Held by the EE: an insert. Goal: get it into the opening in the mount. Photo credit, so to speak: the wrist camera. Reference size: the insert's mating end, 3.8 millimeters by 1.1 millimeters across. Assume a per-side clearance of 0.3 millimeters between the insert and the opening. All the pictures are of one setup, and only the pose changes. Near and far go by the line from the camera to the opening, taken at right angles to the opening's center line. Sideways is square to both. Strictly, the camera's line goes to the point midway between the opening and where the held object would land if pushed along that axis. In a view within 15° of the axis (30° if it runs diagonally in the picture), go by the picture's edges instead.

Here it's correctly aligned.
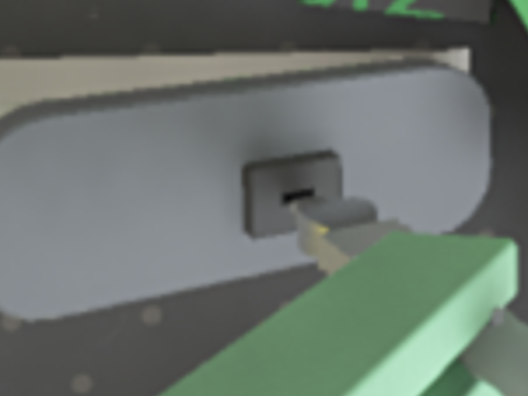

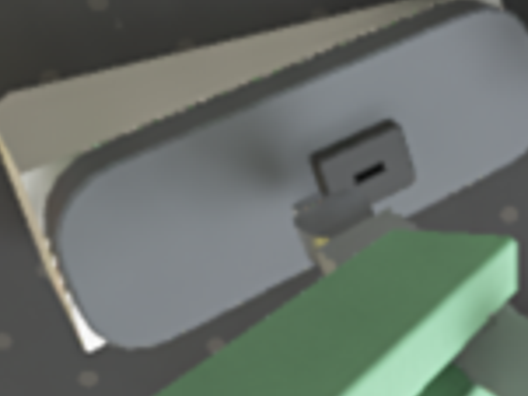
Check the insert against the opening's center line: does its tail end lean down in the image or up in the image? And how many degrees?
4 degrees up
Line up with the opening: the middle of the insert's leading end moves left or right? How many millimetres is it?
8.8 mm right
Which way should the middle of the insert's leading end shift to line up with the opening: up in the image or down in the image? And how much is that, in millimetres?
1.7 mm up
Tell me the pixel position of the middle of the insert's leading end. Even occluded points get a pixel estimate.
(304, 201)

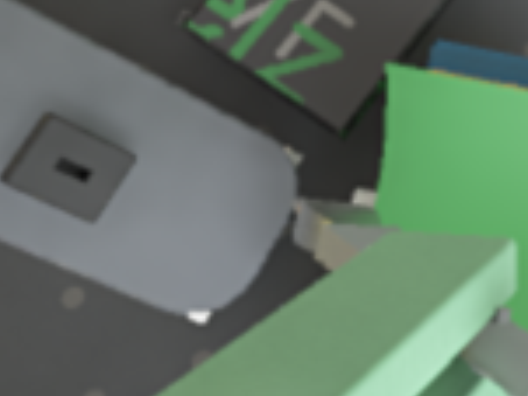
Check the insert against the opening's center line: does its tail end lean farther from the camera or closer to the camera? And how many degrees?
0 degrees
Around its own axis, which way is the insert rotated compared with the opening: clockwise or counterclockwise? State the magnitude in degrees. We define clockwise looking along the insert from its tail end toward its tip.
22 degrees counterclockwise
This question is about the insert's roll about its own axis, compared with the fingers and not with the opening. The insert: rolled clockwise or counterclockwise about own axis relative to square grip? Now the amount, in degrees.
14 degrees clockwise
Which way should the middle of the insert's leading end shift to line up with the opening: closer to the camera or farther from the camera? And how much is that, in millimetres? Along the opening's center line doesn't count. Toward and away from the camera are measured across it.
24.0 mm closer
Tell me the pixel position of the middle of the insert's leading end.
(304, 201)
